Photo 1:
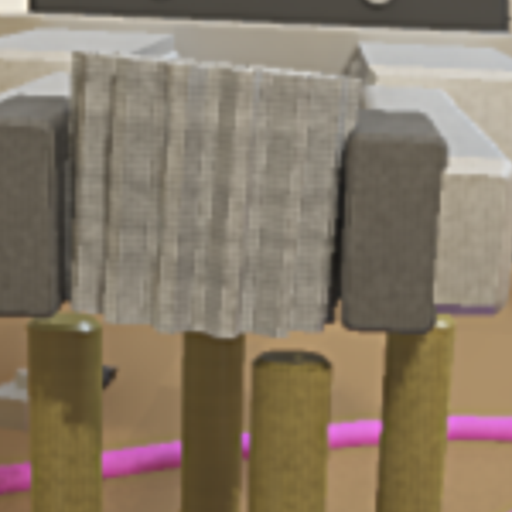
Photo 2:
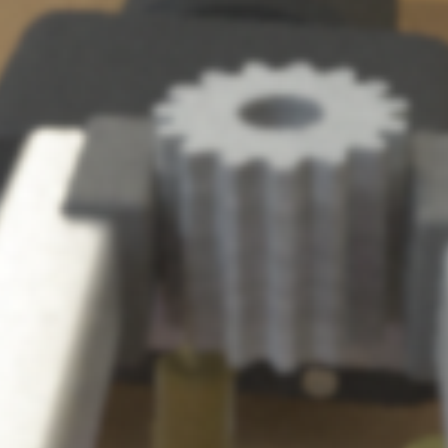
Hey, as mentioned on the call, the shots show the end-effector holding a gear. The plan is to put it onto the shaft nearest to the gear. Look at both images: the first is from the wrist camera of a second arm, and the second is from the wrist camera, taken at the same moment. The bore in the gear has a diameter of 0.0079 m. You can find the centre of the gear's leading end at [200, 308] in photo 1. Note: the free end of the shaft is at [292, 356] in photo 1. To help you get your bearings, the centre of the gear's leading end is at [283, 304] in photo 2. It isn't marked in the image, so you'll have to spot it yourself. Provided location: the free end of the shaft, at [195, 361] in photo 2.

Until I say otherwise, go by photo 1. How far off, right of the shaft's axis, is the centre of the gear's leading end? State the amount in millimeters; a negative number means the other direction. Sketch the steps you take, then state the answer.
Leading end at [200, 308], shaft at [292, 356]
Gap along the axis ≈ 4.4 mm
Pushed straight on, it lands at [199, 361]
Its miss has a component of 92.8 px left
Scale that way ≈ 11.97 px/mm
Offset = 92.8 / 11.97 = 7.8 mm
Final answer: -7.8

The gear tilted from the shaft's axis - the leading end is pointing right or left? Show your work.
Leading end at [200, 308]
10 mm back along its center line: [209, 183]
If it were straight, that would be at [202, 182]
The difference has a component of 7.0 px right
At about 12.68 px/mm, that's 7.0 / 12.68 = 0.6 mm
Its upper end leans asin(0.6 / 10) = 3° that way, so its leading end points left
Final answer: Left

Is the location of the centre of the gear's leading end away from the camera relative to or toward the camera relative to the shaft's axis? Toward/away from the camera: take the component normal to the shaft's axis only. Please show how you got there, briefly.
Photo 1: leading end at [200, 308], shaft at [292, 356]
Photo 2: leading end at [283, 304], shaft at [195, 361]
Let g be the gap along the axis, d the offset away from photo 1's camera, and s the offset to the right in photo 1
s ≈ -7.8 mm
In photo 1 it looks 3.6 mm out along the axis: 0.98 g + 0.22 d + 0.01 s = 3.6
In photo 2 it looks 5.3 mm out along the axis: 0.85 g - 0.53 d = 5.3
Solving: g = 4.4 mm, d = -2.9 mm
Final answer: Toward
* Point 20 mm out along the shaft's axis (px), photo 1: [301, 111]
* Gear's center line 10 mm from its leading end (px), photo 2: [282, 204]
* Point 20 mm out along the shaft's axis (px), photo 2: [201, 159]
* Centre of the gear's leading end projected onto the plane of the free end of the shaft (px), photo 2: [281, 346]

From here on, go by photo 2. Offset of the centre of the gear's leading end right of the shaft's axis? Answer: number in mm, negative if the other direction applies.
7.7
